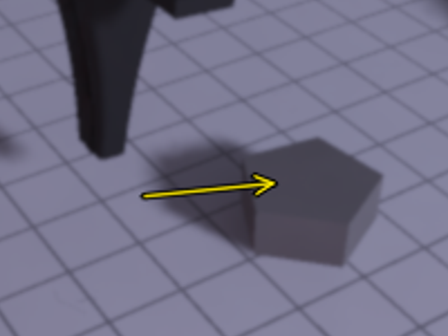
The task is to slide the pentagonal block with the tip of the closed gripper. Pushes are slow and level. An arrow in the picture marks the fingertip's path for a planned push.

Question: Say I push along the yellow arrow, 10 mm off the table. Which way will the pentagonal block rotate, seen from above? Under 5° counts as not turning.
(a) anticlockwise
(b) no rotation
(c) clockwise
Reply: c

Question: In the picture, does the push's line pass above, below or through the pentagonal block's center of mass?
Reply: Above it

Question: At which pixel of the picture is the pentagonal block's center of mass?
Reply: (307, 201)
